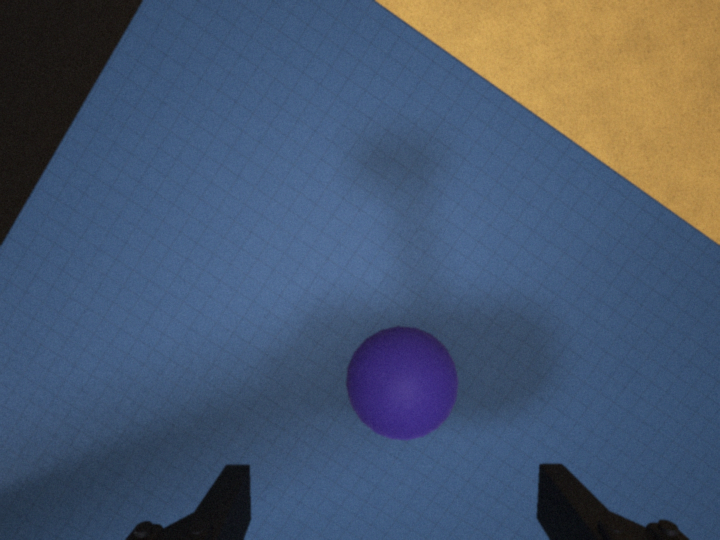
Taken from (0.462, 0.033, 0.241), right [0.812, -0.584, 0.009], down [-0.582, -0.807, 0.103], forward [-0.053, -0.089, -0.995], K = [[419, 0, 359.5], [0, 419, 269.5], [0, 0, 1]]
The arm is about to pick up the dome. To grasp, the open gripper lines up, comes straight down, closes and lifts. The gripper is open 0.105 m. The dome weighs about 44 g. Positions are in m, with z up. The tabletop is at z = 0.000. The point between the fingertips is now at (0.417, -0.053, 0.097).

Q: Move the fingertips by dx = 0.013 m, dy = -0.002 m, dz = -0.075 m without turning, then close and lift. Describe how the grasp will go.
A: It slips out of the fingers as they lift.
